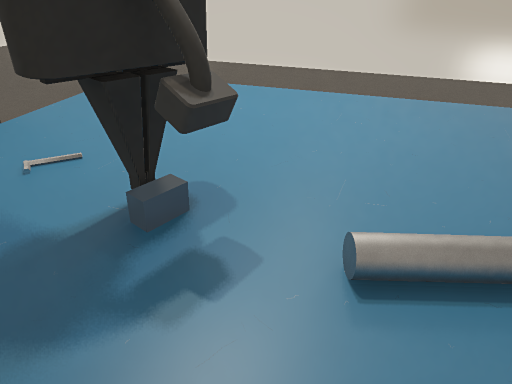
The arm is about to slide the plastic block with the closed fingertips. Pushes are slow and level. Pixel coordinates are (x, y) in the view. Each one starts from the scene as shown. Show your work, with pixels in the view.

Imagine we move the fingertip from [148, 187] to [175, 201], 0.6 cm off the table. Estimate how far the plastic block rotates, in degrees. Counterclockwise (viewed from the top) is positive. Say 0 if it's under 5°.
Center of mass: [159, 201]
Looking along the push, its line passes 1.8 cm left of the center of mass.
Pushing on the left turns it clockwise.
Answer: -37

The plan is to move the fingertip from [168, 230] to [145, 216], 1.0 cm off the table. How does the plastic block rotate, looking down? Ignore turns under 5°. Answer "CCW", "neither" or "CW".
Center of mass: [159, 201]
Looking along the push, its line passes 1.8 cm left of the center of mass.
Pushing on the left turns it clockwise.
Answer: CW
